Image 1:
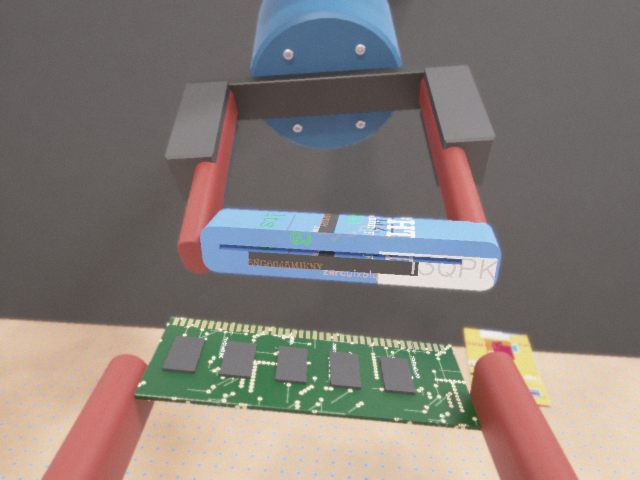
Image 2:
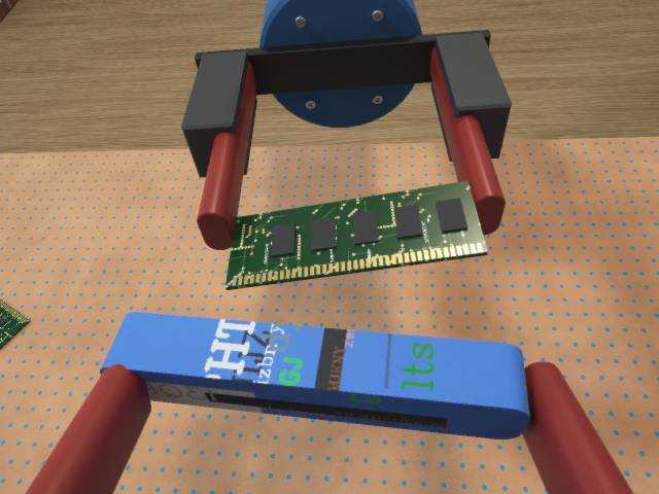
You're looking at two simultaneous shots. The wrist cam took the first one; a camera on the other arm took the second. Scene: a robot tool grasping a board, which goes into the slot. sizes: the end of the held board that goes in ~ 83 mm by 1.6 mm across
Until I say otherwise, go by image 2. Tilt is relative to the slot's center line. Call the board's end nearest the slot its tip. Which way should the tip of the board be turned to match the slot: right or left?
Left
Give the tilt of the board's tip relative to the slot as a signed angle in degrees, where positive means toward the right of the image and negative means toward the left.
+9°
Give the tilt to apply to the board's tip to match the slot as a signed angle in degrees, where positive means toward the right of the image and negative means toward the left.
-9°
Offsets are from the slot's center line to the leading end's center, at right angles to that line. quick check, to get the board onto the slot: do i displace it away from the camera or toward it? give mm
toward the camera, 9.9 mm
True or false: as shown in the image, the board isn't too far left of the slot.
True
